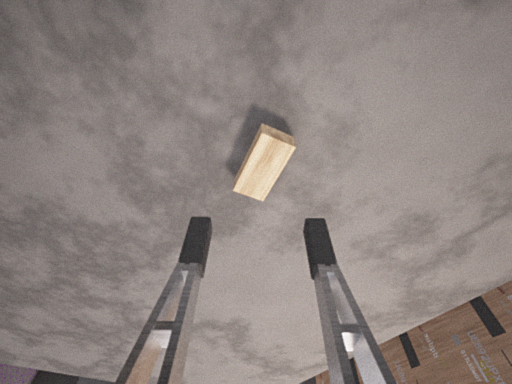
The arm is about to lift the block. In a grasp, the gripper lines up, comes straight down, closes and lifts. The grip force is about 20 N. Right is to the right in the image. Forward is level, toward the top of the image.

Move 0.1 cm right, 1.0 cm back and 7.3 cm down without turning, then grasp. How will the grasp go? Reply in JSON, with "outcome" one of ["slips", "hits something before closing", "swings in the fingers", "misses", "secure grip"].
{"outcome": "secure grip"}
